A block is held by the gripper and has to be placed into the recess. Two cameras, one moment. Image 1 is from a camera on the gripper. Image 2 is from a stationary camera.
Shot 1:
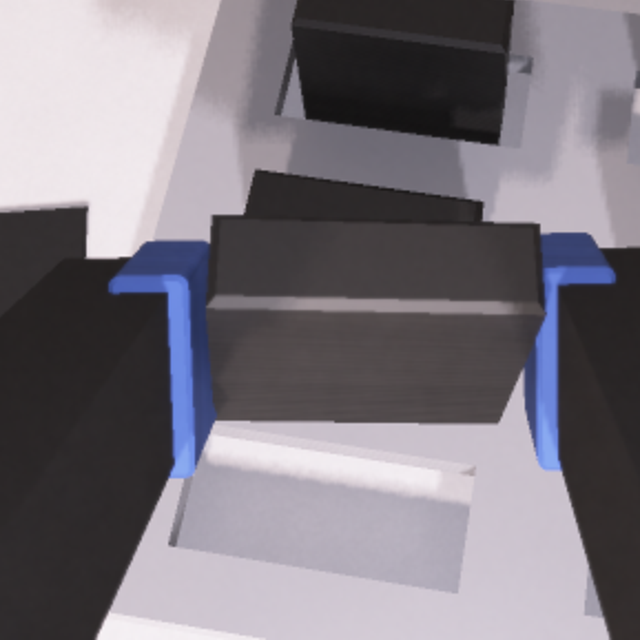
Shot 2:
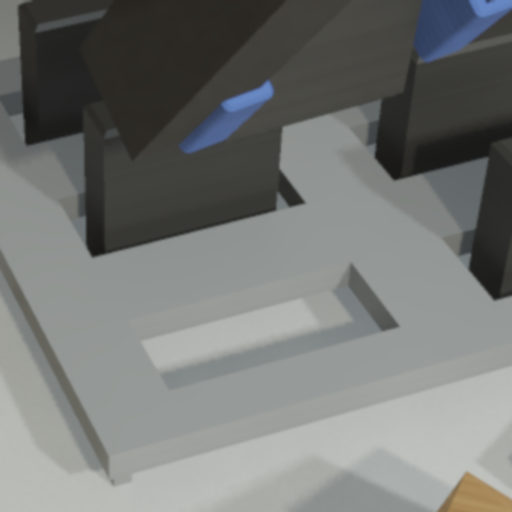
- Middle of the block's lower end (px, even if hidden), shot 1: x=357, y=384
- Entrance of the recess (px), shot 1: x=324, y=505
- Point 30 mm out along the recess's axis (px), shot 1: x=306, y=436
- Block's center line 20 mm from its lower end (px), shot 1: x=369, y=312
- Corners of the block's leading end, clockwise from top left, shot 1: x=227, y=349, x=485, y=353, x=489, y=419, x=223, y=415
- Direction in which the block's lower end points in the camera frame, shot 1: [-0.10, 0.53, 0.84]
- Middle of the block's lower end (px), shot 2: x=295, y=106
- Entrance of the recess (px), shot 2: x=263, y=323
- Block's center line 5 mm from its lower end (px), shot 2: x=300, y=75
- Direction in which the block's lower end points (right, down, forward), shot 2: [-0.04, 0.77, 0.64]
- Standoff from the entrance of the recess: 35.9 mm
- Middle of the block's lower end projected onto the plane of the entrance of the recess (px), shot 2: x=280, y=295
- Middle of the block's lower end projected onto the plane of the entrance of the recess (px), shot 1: x=369, y=473
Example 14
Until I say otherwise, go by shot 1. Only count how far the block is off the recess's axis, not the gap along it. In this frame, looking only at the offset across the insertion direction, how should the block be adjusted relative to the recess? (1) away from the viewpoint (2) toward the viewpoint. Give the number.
2
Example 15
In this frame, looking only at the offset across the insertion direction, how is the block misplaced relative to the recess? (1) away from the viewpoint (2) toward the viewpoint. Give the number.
1
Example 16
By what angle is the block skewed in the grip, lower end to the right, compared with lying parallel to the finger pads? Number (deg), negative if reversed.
-6
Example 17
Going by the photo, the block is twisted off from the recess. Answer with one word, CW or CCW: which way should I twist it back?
CW
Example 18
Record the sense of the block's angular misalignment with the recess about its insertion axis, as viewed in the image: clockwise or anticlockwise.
anticlockwise
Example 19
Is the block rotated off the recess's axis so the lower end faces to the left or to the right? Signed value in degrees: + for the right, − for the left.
-6
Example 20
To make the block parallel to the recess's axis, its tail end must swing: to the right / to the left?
Left
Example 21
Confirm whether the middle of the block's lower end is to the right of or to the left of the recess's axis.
Right
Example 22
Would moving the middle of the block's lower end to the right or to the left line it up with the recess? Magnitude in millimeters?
6.7 mm left
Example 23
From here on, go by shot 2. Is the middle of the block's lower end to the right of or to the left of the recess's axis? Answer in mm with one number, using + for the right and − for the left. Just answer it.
2.2
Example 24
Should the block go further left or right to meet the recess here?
left
